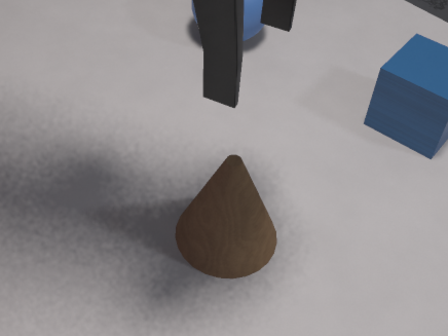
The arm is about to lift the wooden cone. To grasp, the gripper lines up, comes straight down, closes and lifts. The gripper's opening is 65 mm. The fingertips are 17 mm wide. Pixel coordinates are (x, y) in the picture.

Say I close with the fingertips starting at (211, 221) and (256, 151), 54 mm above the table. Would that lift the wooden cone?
Yes
